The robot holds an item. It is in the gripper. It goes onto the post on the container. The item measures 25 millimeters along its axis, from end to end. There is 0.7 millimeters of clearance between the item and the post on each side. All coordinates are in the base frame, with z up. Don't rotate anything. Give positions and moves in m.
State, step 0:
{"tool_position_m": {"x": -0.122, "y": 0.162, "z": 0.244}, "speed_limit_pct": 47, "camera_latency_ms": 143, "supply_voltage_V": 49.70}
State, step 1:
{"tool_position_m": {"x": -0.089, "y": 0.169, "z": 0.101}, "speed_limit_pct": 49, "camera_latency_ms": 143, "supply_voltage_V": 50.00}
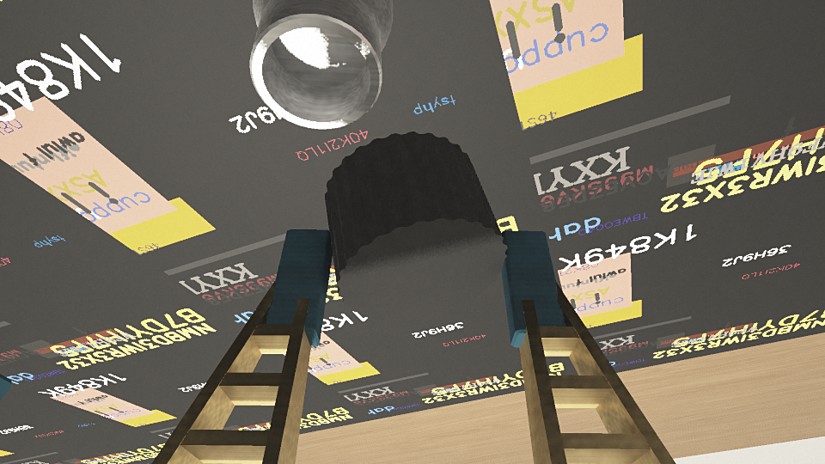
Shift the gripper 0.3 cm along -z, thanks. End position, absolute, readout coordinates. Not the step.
{"x": -0.089, "y": 0.169, "z": 0.098}

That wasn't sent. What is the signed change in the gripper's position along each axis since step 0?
{"x": 0.033, "y": 0.007, "z": -0.143}

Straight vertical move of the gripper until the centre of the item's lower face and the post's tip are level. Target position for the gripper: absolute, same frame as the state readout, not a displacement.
{"x": -0.089, "y": 0.169, "z": 0.081}
